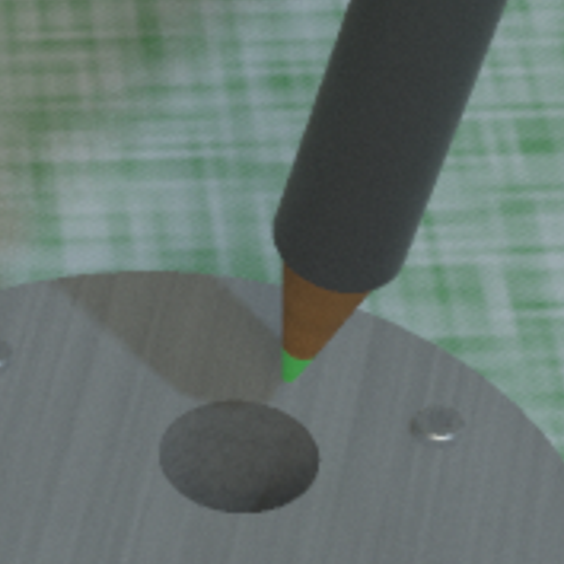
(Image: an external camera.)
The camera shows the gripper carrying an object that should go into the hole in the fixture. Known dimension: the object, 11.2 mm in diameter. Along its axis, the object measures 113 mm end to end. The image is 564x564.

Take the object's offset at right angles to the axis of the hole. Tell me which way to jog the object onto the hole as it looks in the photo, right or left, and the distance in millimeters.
Left, 3.6 millimeters
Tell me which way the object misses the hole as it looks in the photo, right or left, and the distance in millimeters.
Right, 3.6 millimeters
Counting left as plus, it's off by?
-3.6 mm
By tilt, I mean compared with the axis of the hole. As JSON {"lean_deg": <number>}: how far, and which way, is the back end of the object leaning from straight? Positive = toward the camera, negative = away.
{"lean_deg": 8}
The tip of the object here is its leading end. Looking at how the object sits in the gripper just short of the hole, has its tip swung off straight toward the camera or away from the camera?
Its tip has swung 8° away from the camera.
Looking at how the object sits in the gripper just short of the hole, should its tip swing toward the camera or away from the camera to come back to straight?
Its tip should swing 8° toward the camera.
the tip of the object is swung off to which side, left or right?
left
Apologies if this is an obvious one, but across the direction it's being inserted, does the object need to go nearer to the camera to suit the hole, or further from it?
nearer
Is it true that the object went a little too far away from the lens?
Yes
